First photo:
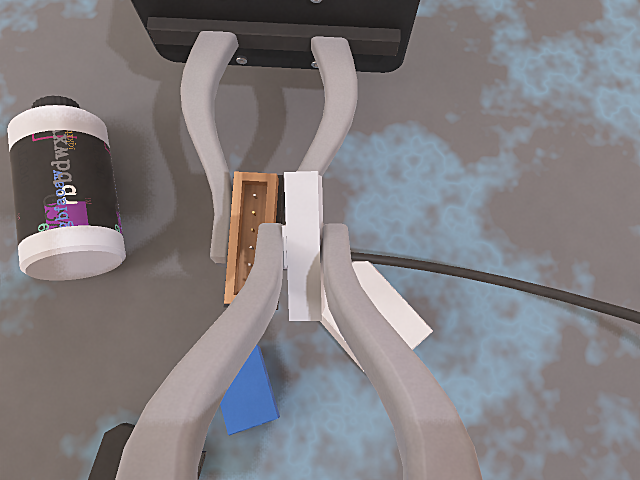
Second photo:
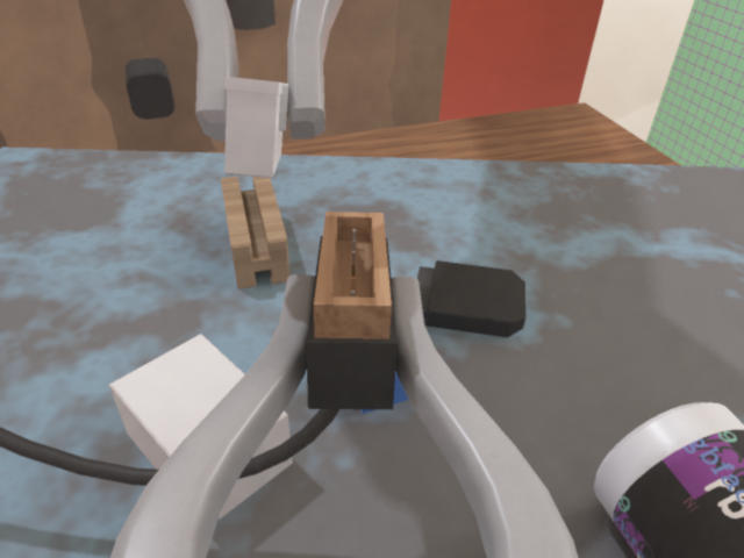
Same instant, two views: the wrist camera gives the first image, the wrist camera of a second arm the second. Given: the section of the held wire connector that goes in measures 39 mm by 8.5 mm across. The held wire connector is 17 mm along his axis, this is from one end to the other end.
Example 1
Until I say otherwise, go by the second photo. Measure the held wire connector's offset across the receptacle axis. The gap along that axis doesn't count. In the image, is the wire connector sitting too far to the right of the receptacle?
No
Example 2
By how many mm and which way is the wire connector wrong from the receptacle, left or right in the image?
20.4 mm left
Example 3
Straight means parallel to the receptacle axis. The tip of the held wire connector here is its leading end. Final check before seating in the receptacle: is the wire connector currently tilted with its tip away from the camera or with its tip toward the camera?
It is tilted with its tip 12° toward the camera.
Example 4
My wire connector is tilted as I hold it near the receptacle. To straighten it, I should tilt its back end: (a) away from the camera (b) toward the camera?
b
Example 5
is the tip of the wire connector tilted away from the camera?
no
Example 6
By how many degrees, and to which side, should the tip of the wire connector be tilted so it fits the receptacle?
5° to the right
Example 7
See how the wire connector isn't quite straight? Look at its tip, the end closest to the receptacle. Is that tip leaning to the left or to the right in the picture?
Left
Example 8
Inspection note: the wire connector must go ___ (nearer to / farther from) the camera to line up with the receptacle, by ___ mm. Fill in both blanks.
Nearer to, 4.4 mm
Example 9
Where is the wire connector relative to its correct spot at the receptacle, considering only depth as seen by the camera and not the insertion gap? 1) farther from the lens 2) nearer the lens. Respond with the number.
1
